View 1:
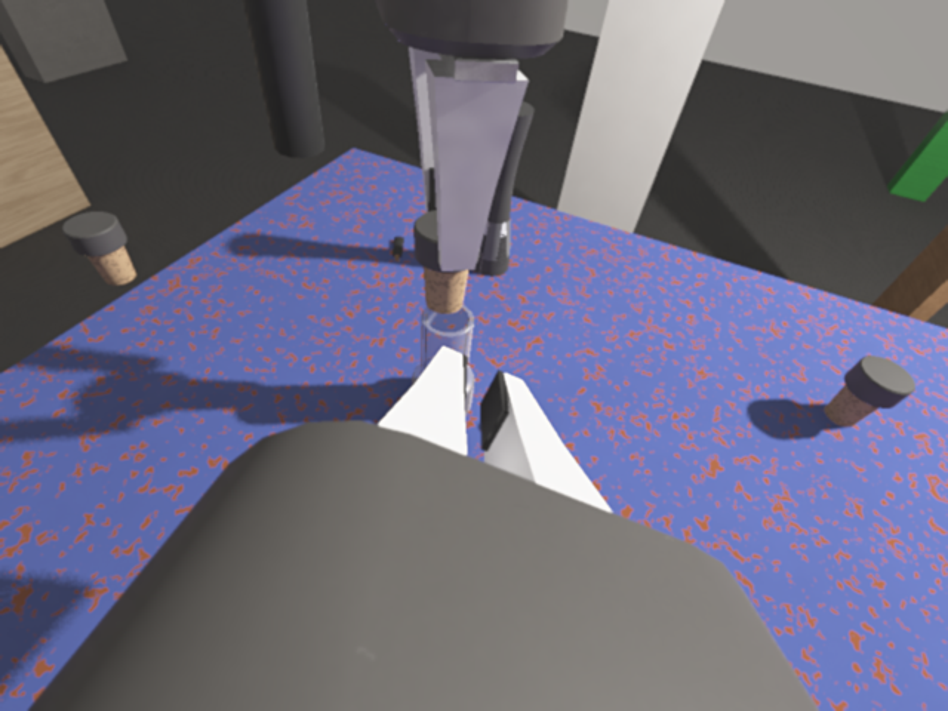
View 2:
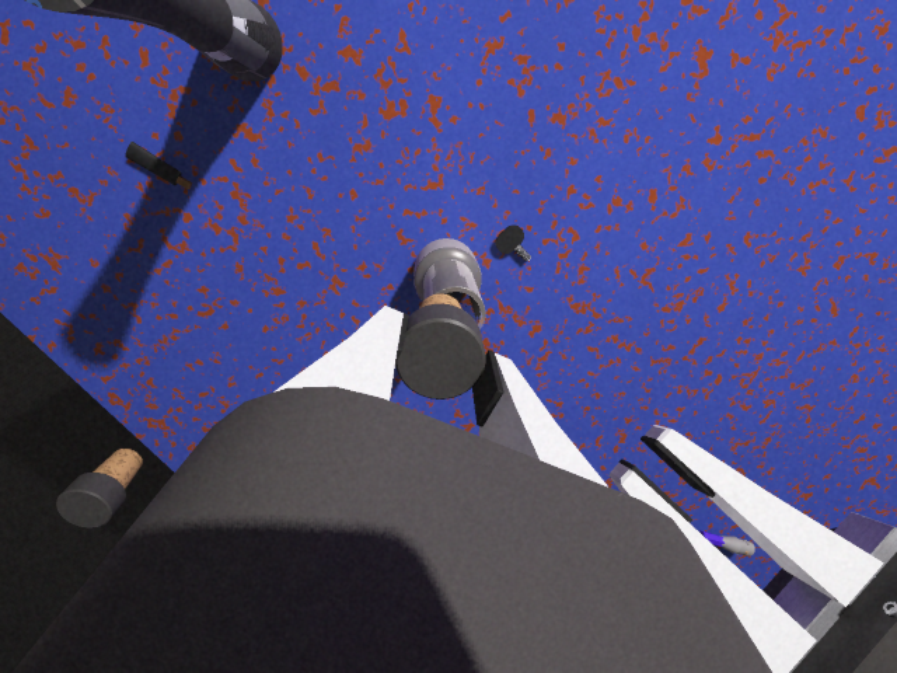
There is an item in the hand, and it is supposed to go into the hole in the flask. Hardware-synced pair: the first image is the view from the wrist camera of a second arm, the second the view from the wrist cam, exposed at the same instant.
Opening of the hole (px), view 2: (455, 315)
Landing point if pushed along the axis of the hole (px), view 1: (443, 308)

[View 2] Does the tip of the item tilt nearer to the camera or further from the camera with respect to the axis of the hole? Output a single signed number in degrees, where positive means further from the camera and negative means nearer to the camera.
2

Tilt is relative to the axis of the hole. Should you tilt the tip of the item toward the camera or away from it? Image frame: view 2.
toward
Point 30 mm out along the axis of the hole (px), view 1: (450, 273)
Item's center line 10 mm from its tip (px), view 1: (444, 287)
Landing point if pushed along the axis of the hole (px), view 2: (439, 311)

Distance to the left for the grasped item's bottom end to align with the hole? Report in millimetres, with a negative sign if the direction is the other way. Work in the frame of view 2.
-6.7

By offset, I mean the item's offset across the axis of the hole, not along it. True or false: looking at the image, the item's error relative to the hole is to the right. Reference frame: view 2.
False
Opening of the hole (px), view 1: (447, 317)
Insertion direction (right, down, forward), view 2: [-0.05, -0.41, 0.91]

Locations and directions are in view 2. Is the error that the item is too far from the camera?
No
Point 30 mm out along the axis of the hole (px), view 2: (461, 344)
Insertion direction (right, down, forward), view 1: [-0.09, 0.67, 0.73]

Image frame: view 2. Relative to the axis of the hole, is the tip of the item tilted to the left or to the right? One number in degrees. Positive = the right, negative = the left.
3

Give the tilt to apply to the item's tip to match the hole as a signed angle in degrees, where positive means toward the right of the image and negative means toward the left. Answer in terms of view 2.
-3°
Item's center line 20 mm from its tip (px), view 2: (440, 332)
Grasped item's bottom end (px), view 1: (444, 302)
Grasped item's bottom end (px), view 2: (440, 314)
